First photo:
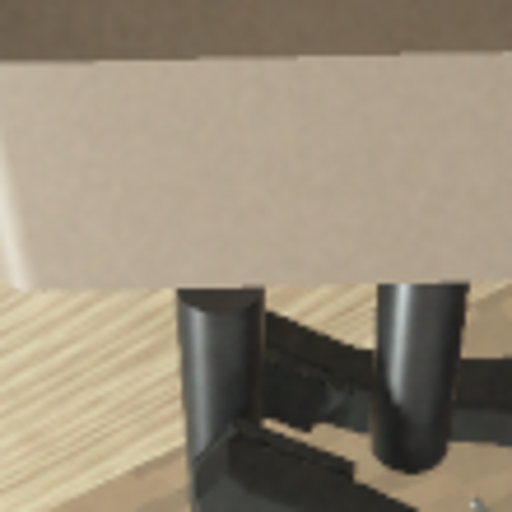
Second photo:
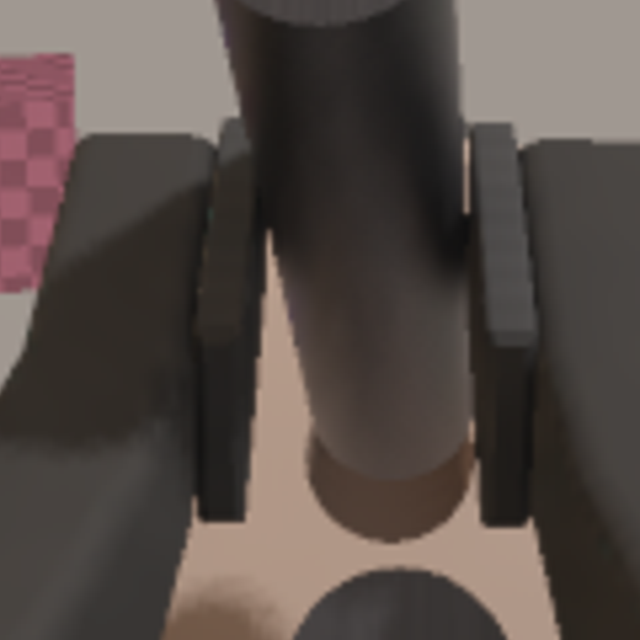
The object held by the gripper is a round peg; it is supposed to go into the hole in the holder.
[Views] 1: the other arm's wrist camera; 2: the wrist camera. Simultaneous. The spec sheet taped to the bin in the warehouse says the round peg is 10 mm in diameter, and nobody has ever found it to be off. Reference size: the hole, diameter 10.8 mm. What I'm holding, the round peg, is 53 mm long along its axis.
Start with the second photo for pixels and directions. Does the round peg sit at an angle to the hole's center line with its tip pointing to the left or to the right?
right
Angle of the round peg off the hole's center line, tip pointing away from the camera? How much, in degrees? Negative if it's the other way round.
-2
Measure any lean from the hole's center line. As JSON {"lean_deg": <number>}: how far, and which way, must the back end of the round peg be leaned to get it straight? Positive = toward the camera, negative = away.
{"lean_deg": 2}
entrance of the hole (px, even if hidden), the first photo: (213, 194)
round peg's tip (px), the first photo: (219, 278)
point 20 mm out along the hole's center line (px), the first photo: (223, 326)
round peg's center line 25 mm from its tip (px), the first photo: (223, 408)
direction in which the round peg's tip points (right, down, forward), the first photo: [0.02, -0.67, -0.74]
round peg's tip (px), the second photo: (392, 394)
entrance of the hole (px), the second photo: (389, 455)
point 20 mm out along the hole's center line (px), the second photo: (394, 349)
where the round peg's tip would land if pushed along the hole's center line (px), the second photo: (390, 455)
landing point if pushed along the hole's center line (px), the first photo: (213, 195)
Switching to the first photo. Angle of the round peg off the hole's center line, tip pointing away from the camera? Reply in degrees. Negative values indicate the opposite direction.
-4
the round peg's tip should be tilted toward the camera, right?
no
